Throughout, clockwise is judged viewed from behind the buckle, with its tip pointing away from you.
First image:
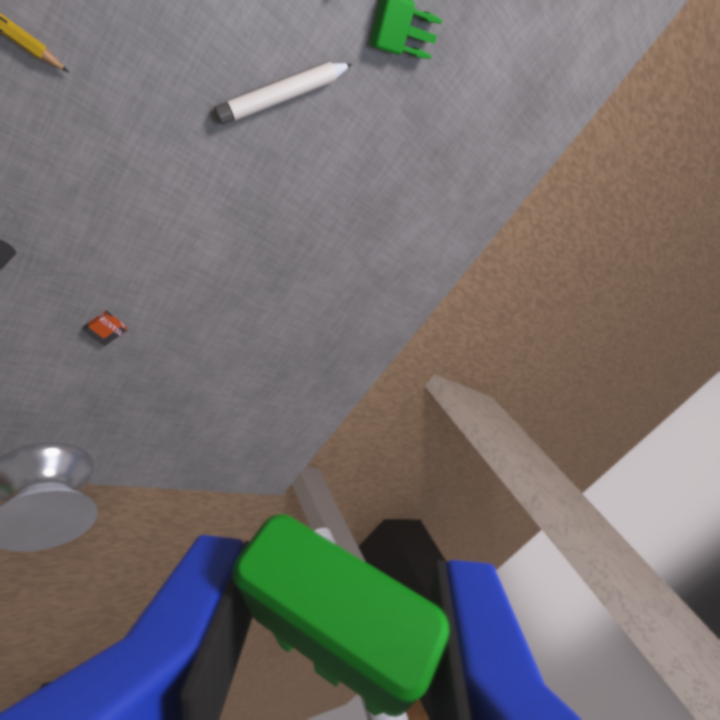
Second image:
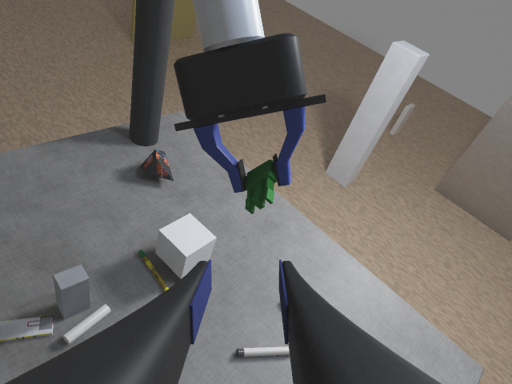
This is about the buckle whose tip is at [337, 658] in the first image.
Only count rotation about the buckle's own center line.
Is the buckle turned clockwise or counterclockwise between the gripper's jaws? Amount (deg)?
clockwise, 25°

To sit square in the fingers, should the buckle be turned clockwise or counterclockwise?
counterclockwise
